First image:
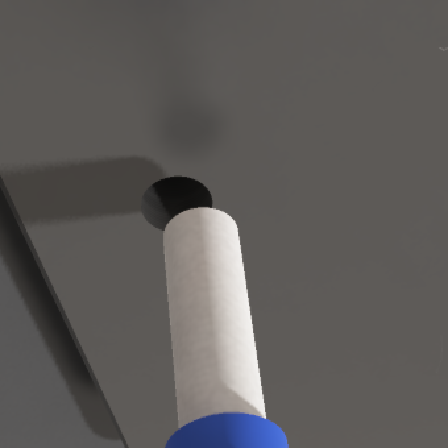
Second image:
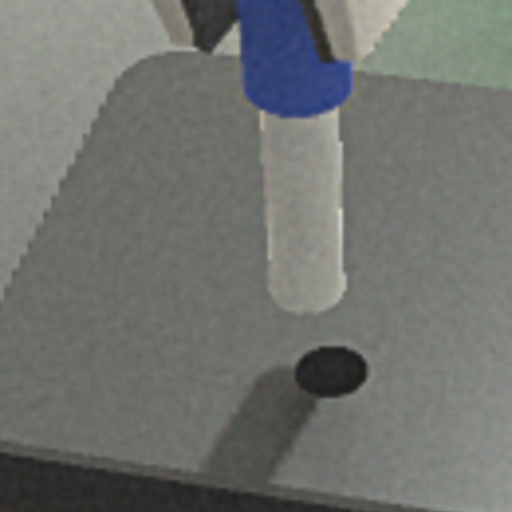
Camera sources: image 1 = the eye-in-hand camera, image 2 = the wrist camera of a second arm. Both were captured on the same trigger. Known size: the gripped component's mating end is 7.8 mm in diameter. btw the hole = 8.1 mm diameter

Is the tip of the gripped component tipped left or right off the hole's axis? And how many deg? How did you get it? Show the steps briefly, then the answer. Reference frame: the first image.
Tip at [199, 228]
20 mm back along its center line: [217, 376]
If it were straight, that would be at [215, 374]
The difference has a component of 1.7 px right
At about 10.85 px/mm, that's 1.7 / 10.85 = 0.2 mm
Its back end leans asin(0.2 / 20) = 1° that way, so its tip points left
Final answer: left, 1 deg
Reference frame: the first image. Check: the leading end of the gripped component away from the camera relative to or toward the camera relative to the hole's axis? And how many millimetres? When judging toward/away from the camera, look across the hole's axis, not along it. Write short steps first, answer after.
The first image: tip at [199, 228], hole at [176, 204]
The second image: tip at [307, 296], hole at [331, 371]
Let g be the gap along the axis, d the offset away from the first image's camera, and s the offset to the right in the first image
s ≈ 2.2 mm
In the first image it looks 2.7 mm out along the axis: 0.65 g + 0.76 d - 0.01 s = 2.7
In the second image it looks 8.2 mm out along the axis: 0.71 g - 0.31 d + 0.63 s = 8.2
Solving: g = 8.1 mm, d = -3.4 mm
Final answer: toward, 3.4 mm
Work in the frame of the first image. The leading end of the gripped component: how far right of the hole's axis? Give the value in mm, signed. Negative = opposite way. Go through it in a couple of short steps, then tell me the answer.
Tip at [199, 228], hole at [176, 204]
Gap along the axis ≈ 8.1 mm
Pushed straight in, it lands at [194, 179]
Its miss has a component of 20.2 px right
Scale that way ≈ 9.04 px/mm
Offset = 20.2 / 9.04 = 2.2 mm
Final answer: 2.2
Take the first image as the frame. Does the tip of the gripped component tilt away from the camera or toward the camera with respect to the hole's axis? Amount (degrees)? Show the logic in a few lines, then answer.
If it were straight, the gripped component would be seen about 42° from end-on
It's seen about 43° from end-on
Its back end leans 43 - 42 = 1° away from the camera, so its tip points toward the camera
Final answer: toward, 1 deg
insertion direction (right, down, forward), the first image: [-0.06, -0.77, 0.63]
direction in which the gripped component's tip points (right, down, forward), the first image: [-0.07, -0.78, 0.62]
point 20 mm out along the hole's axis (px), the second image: [322, 232]
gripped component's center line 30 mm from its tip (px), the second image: [297, 69]
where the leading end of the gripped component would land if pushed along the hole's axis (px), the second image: [311, 350]
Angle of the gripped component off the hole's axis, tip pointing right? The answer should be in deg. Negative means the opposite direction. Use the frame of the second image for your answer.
-1
